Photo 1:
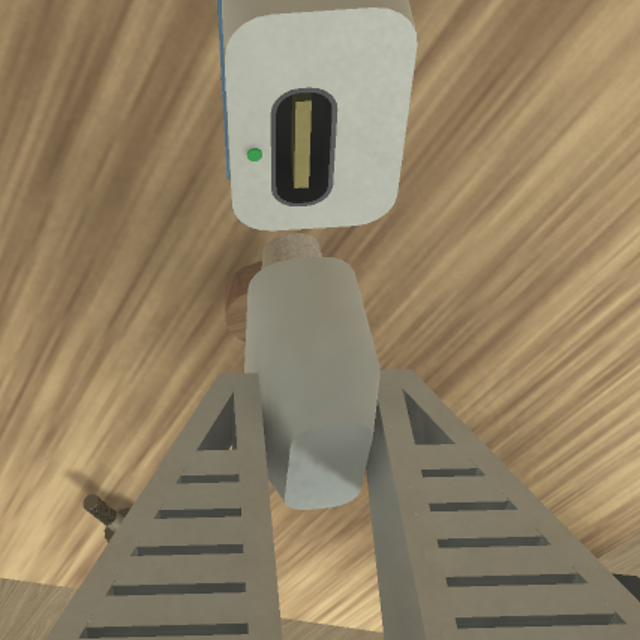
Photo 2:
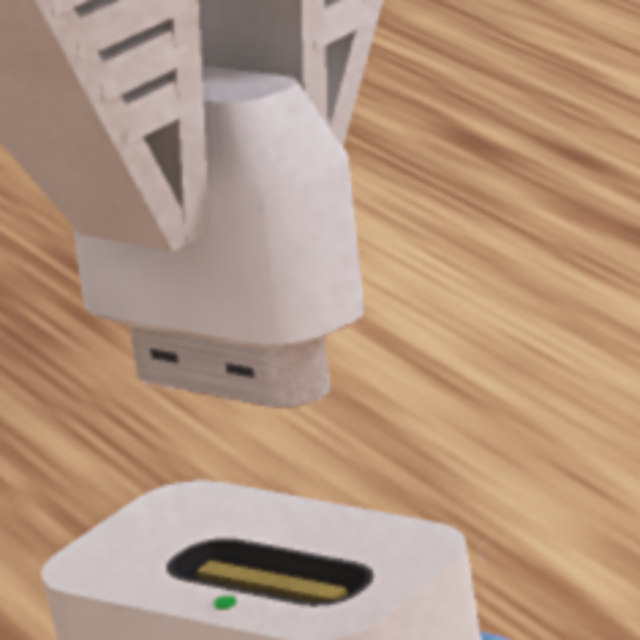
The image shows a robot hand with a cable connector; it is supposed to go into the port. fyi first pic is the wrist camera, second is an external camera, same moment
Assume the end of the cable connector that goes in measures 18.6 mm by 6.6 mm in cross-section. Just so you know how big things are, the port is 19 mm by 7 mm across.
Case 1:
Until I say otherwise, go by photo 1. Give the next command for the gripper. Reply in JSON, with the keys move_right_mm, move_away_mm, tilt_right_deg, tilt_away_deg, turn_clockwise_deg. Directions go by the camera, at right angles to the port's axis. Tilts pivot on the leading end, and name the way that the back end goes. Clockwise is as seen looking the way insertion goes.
{"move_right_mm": 3.8, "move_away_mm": -2.6, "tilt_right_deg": -5, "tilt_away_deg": 0, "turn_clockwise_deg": -3}
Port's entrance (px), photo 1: (303, 150)
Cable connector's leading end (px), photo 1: (287, 285)
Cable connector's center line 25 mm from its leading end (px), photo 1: (325, 464)
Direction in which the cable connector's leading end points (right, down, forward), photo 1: [-0.11, -0.80, 0.60]
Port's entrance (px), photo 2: (269, 571)
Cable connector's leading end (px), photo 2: (232, 383)
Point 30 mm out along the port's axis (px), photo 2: (210, 255)
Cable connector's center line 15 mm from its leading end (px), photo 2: (210, 210)
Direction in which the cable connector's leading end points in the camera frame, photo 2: [0.04, 0.90, 0.42]
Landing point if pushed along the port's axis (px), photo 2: (272, 595)
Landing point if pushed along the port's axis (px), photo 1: (275, 169)
